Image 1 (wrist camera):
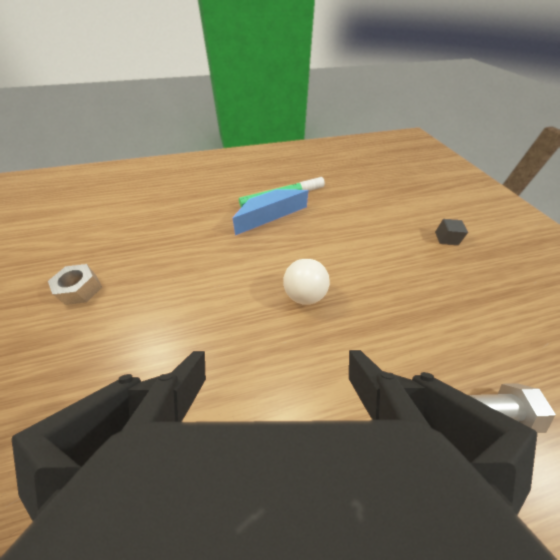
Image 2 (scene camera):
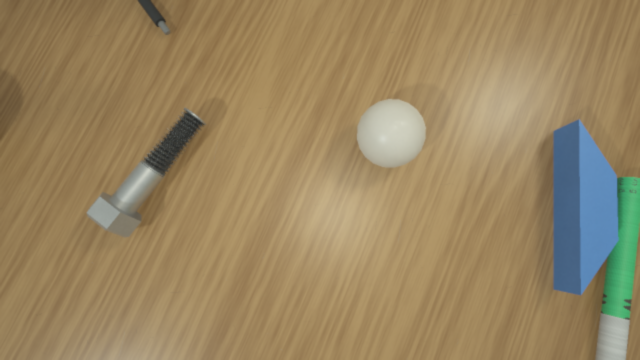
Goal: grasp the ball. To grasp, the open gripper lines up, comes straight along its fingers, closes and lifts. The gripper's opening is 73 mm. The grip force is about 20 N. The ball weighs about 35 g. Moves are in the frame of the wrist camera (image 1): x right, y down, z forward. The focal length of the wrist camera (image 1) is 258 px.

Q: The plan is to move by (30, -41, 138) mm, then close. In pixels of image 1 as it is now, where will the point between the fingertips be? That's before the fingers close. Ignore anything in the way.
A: (307, 282)

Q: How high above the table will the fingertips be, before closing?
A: 26 mm

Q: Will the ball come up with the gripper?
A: Yes
